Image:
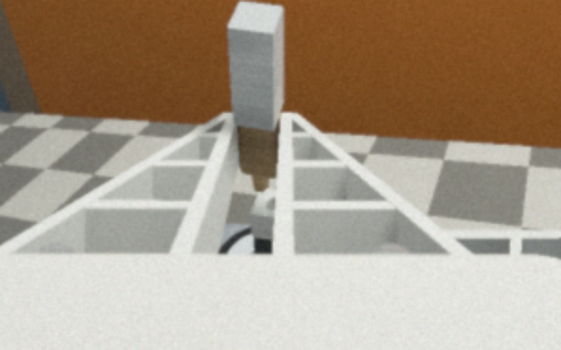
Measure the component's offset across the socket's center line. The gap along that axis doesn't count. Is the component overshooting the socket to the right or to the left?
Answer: left
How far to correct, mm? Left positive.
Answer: -2.9 mm
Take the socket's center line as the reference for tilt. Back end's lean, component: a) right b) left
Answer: a
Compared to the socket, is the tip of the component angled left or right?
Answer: Left.
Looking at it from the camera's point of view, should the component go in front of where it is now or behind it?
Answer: behind
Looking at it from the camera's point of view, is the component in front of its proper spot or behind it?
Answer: front
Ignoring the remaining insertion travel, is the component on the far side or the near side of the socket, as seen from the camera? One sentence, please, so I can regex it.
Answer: It is on the near side.
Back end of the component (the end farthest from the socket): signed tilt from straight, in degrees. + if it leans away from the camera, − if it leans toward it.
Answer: -13°
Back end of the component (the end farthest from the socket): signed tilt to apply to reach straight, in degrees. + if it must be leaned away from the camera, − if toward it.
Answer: 13°
